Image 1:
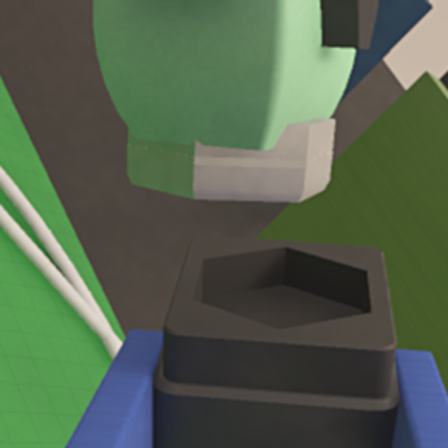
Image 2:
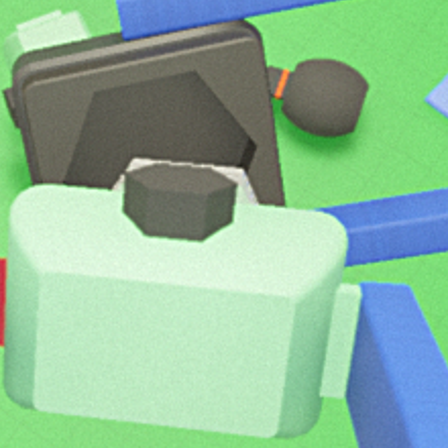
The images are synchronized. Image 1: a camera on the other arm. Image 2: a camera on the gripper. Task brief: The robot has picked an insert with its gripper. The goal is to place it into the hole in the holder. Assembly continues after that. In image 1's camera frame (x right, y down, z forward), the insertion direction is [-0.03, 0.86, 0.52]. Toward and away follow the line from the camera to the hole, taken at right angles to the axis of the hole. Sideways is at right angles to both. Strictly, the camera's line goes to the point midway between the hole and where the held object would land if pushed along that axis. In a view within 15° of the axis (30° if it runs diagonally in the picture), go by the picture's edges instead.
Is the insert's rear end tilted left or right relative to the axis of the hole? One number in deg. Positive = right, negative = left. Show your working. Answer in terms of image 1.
Leading end at [229, 187]
20 mm back along its center line: [239, 33]
If it were straight, that would be at [236, 36]
The difference has a component of 1.5 px right
At about 7.68 px/mm, that's 1.5 / 7.68 = 0.2 mm
Its rear end leans asin(0.2 / 20) = 1° that way, so its leading end points left
Answer: +1
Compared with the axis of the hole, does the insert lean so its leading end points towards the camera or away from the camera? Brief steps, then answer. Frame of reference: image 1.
If it were straight, the insert would be seen about 71° from end-on
It's seen about 82° from end-on
Its rear end leans 82 - 71 = 11° away from the camera, so its leading end points towards the camera
Answer: towards
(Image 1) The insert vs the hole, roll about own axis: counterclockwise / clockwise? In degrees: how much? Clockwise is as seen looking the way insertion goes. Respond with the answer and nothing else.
clockwise, 15 degrees
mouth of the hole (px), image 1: [283, 284]
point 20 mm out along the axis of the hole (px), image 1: [293, 149]
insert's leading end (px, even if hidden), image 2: [179, 249]
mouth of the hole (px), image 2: [159, 166]
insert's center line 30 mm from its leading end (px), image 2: [164, 332]
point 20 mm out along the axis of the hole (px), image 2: [177, 200]
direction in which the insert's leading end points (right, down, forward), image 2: [0.14, -0.39, 0.91]
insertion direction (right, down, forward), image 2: [-0.05, -0.36, 0.93]
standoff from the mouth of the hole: 14.0 mm
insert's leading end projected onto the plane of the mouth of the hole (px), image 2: [167, 222]
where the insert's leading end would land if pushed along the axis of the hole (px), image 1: [225, 279]
